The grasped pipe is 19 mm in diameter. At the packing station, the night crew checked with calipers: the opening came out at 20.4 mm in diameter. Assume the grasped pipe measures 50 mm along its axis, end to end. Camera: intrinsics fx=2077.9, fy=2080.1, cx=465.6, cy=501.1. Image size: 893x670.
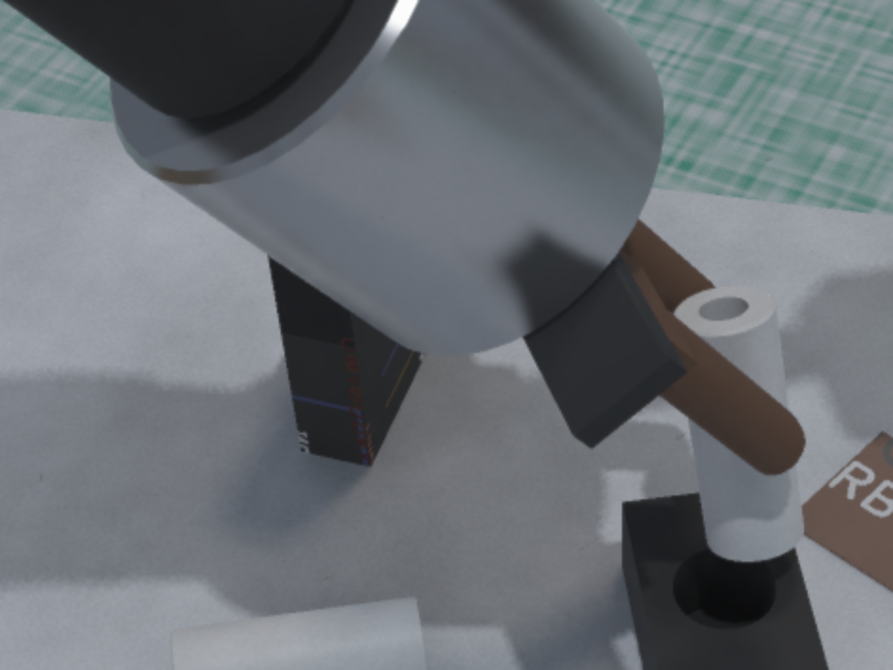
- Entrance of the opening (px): [724, 587]
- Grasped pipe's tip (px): [755, 533]
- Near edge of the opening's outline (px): [721, 629]
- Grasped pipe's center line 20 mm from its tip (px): [742, 446]
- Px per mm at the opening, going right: 5.1
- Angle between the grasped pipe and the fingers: 38.2 degrees
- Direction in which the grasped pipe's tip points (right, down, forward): [0.19, 0.84, 0.51]
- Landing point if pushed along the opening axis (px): [752, 566]
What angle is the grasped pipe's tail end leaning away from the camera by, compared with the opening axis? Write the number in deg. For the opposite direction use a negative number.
16.9
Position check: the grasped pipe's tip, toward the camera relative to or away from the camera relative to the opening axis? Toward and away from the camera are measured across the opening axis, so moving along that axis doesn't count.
Away
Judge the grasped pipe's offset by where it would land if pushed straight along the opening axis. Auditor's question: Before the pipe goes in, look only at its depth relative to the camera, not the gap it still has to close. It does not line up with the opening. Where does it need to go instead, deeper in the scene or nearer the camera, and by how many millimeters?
Nearer the camera, 6.0 mm
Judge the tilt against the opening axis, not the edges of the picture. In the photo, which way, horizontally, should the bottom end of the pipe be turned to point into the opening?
Left
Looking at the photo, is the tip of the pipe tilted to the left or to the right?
To the right.
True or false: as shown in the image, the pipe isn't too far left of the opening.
True
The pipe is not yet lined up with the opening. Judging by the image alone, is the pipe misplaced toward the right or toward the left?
Toward the right
